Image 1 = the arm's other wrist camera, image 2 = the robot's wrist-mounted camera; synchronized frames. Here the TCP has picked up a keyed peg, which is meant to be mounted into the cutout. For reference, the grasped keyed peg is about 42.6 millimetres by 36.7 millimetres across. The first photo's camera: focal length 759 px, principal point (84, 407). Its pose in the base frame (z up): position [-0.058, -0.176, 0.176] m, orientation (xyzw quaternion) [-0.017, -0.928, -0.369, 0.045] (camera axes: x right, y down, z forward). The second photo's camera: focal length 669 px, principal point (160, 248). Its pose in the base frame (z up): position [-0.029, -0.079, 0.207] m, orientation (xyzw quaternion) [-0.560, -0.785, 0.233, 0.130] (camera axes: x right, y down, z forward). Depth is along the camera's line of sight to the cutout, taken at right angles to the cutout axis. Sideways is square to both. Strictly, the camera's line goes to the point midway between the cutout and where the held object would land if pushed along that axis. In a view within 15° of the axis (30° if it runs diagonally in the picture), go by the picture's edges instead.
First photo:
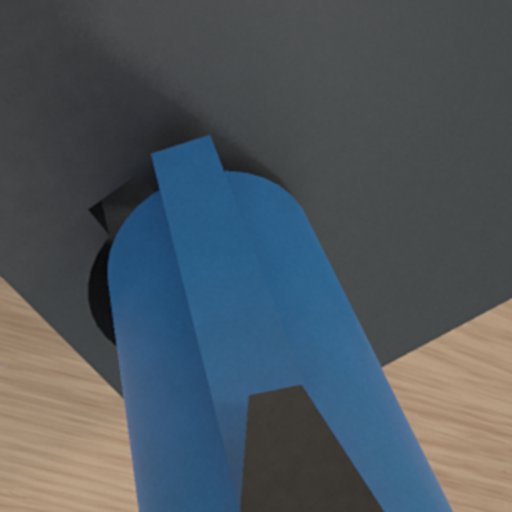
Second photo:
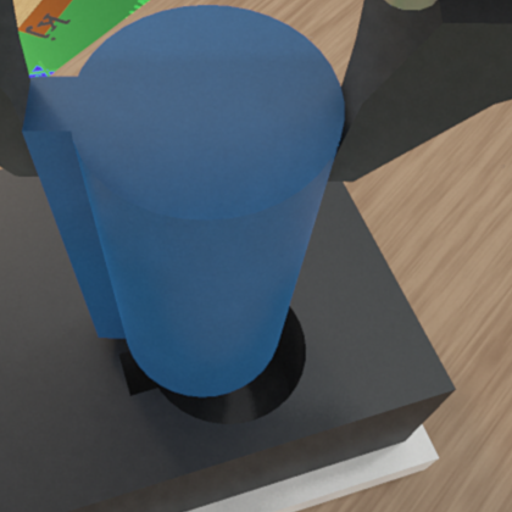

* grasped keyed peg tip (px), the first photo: (209, 266)
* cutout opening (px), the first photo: (187, 285)
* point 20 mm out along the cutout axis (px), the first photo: (209, 352)
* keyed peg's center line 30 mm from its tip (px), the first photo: (243, 378)
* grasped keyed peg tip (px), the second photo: (201, 320)
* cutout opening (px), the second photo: (225, 344)
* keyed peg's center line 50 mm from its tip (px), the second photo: (203, 209)
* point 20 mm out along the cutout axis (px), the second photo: (227, 308)
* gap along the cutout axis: 4 mm
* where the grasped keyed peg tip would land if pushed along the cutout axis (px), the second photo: (201, 326)
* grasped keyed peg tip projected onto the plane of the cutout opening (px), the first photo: (204, 254)
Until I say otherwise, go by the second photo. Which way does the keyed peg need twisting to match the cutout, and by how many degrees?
Counterclockwise, 18°
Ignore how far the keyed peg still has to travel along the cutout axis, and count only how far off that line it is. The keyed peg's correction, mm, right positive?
6 mm
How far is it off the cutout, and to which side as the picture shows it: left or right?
6 mm to the left
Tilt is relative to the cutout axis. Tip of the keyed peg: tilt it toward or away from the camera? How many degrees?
Toward, 3°
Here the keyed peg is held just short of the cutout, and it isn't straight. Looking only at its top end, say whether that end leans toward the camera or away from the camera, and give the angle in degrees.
Toward the camera, 3°
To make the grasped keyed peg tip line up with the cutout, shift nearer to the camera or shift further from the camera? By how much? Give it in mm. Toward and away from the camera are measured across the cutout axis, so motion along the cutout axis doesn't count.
nearer, 4 mm
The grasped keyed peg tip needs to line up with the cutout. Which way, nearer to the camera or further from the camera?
nearer
